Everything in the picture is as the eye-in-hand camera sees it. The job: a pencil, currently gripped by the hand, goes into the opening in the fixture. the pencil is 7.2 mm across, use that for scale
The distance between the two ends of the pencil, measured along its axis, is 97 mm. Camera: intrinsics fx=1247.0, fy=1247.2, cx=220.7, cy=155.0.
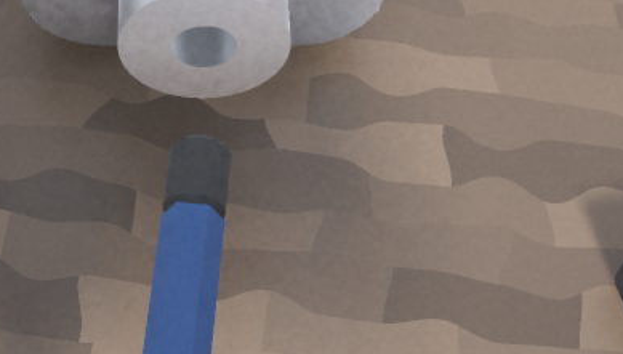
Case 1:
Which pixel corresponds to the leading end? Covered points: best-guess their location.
x=201, y=147
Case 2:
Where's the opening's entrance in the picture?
x=204, y=47
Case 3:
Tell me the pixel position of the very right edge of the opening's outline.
x=237, y=46
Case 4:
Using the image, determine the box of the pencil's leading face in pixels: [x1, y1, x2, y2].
[179, 134, 223, 160]
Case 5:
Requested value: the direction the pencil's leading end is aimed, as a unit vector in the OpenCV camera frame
[0.09, -0.83, 0.56]
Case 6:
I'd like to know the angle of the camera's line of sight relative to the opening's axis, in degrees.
52°
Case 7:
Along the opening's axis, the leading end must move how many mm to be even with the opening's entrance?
10.5 mm
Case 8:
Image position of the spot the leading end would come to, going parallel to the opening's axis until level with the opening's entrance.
x=199, y=75
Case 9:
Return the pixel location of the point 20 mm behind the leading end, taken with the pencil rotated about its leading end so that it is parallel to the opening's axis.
x=205, y=300
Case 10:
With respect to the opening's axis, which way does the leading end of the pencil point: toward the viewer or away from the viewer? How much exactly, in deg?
away, 1°
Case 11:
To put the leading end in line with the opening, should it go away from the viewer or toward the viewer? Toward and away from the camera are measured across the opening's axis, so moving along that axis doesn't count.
toward
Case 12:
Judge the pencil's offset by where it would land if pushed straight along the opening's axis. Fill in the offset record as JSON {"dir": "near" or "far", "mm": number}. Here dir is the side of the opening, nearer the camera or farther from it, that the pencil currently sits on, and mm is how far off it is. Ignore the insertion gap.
{"dir": "far", "mm": 5.6}
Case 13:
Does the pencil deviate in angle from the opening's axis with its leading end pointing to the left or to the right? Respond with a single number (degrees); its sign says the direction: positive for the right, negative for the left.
+7
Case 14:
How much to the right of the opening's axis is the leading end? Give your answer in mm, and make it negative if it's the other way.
-0.7
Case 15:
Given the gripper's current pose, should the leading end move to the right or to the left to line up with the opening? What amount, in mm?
right, 0.7 mm
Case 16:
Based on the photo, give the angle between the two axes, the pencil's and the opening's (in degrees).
7°
